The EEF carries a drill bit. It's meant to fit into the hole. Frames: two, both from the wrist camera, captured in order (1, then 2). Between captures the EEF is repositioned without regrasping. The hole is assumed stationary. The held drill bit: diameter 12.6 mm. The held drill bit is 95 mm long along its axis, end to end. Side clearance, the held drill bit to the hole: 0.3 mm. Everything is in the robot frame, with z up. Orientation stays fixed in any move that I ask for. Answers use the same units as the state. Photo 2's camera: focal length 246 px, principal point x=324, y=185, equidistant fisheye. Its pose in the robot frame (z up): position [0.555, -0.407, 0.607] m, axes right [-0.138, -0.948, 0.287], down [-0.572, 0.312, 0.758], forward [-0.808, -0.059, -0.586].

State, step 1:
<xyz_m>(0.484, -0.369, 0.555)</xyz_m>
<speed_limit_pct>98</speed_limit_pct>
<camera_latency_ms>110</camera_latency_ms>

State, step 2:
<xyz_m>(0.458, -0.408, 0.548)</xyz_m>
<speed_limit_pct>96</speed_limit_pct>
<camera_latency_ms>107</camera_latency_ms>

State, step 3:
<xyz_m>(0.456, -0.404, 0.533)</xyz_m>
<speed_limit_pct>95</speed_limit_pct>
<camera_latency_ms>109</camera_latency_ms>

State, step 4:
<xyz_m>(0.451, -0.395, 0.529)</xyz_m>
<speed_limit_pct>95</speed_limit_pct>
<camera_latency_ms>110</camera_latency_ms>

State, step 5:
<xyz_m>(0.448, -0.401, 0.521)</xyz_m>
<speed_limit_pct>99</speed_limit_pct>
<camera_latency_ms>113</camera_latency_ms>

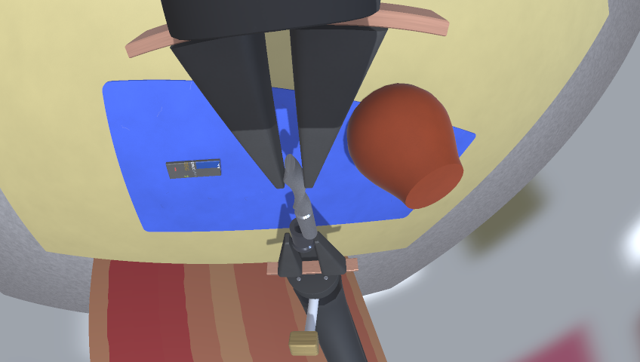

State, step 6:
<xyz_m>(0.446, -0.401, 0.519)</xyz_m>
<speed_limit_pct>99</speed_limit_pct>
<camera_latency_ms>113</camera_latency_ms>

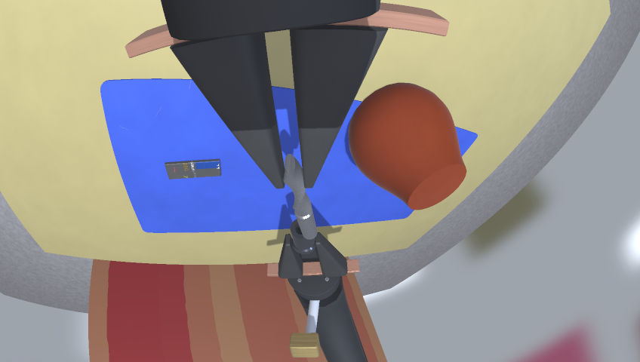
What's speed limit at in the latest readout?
99%

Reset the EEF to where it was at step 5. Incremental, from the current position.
(0.002, 0.000, 0.002)

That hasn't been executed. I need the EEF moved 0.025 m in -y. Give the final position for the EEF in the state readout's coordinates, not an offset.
(0.446, -0.426, 0.519)
